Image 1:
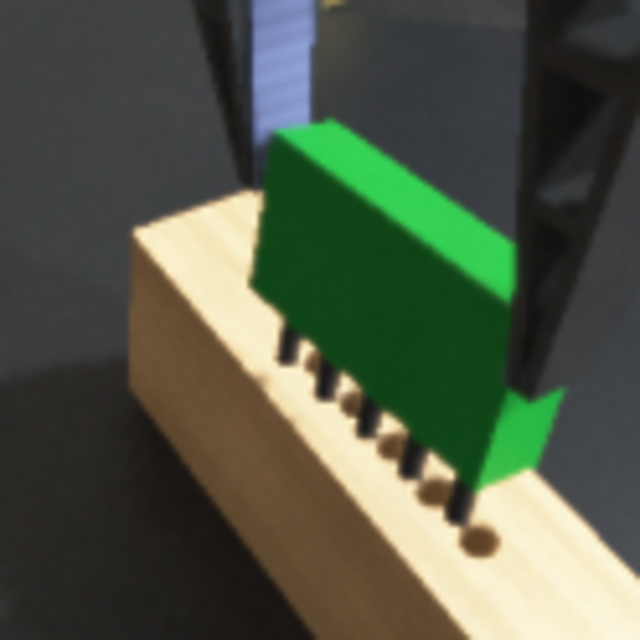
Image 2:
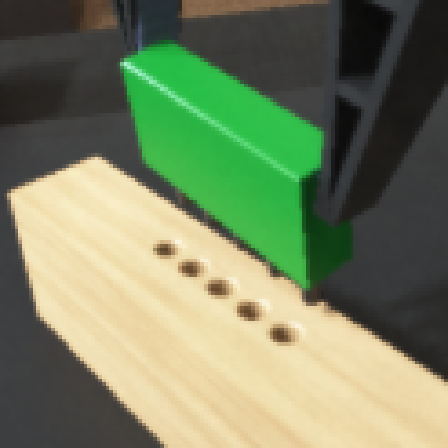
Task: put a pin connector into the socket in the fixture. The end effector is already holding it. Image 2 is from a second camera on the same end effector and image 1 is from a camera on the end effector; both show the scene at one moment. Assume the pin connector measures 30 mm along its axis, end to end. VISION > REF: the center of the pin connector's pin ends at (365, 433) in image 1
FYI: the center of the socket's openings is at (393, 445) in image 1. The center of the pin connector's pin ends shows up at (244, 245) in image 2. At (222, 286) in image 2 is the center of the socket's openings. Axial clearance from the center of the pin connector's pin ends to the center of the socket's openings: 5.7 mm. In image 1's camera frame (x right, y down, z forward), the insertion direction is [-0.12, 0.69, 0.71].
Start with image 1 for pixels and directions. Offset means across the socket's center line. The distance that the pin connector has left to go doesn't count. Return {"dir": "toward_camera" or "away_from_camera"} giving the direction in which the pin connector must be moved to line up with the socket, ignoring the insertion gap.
{"dir": "away_from_camera"}
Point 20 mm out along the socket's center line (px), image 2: (211, 184)
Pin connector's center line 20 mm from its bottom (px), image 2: (231, 154)

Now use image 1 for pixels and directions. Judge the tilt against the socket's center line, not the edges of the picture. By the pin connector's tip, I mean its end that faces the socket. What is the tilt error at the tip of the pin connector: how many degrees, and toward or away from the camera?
12° toward the camera
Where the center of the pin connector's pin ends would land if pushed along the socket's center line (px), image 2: (247, 272)
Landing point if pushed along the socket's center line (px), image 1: (358, 463)
